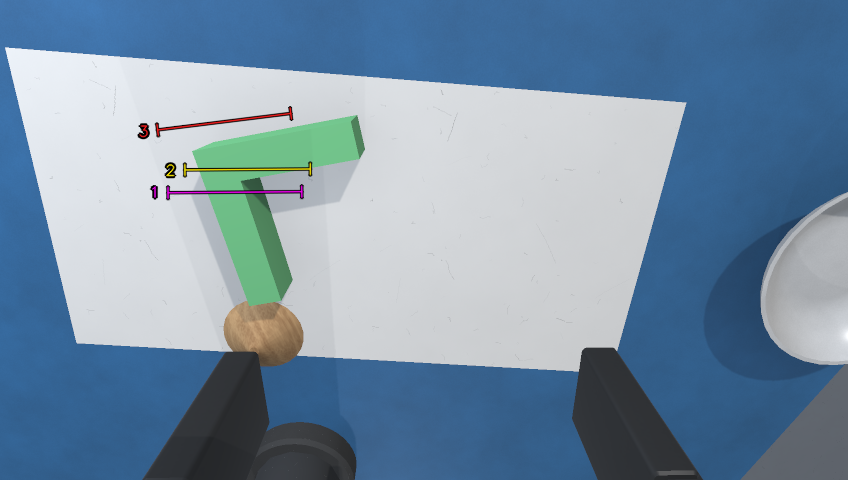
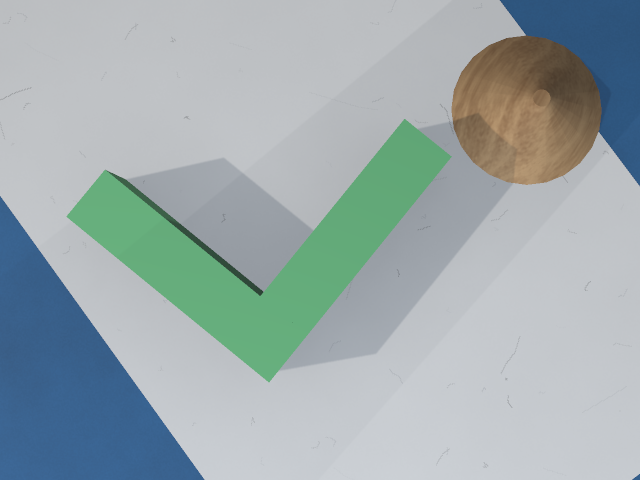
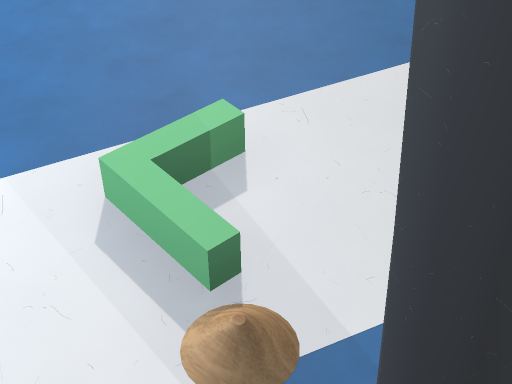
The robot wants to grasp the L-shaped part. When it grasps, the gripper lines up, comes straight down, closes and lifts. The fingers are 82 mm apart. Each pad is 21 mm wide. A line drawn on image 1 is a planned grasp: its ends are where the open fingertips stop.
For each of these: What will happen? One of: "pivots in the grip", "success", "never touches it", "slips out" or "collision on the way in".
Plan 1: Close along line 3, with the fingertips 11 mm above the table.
collision on the way in
